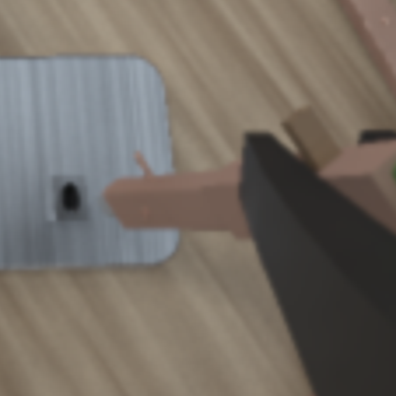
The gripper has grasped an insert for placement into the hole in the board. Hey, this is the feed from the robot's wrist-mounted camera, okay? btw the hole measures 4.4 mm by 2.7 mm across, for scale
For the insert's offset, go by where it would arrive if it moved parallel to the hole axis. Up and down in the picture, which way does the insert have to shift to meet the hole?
Up

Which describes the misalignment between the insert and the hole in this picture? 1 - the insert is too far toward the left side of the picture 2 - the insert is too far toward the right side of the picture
2

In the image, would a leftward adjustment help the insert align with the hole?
Yes

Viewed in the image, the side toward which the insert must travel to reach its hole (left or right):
Left

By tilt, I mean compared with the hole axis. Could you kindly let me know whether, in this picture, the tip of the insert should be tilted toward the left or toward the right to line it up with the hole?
The tip should be tilted toward the right.

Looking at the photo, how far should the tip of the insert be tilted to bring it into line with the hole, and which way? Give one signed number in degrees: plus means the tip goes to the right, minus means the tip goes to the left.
12°

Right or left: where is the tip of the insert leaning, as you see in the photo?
left

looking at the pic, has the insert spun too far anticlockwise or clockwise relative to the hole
anticlockwise

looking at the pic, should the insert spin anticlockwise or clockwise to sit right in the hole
clockwise

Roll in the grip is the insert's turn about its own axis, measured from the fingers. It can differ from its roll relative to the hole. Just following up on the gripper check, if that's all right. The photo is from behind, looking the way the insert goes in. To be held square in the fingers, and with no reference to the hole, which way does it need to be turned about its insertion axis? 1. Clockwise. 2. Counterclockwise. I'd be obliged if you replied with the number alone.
1
